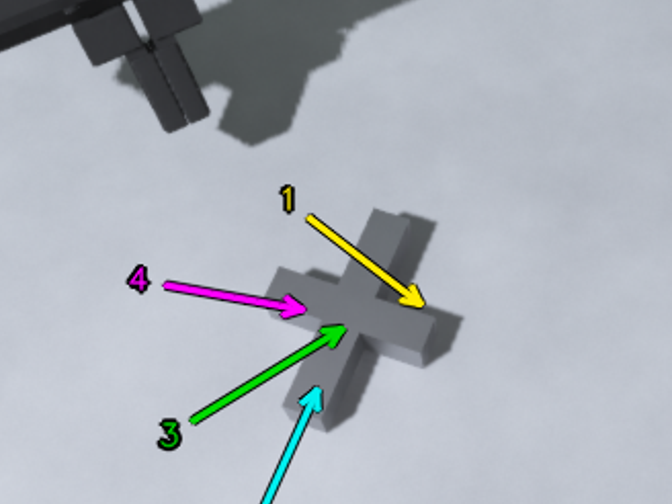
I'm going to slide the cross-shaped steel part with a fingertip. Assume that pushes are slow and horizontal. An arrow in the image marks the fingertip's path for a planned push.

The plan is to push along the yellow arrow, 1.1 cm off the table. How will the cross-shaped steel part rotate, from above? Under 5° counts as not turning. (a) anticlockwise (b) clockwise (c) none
b
